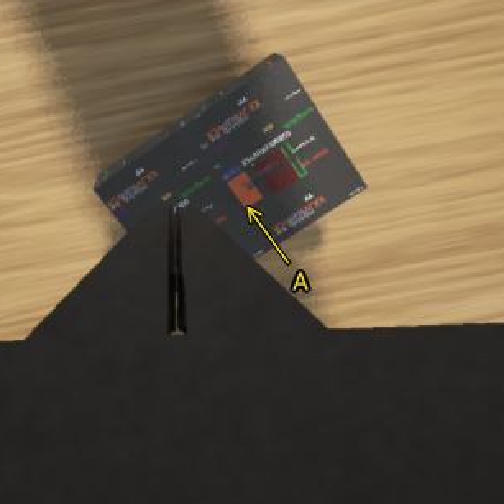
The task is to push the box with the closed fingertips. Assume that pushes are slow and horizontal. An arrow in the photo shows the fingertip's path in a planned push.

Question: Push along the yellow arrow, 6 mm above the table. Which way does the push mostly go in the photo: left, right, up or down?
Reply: up

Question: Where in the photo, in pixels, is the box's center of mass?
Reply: [228, 180]

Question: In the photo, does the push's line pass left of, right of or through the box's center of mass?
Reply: Through it

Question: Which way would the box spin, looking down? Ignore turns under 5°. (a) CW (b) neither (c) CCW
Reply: b
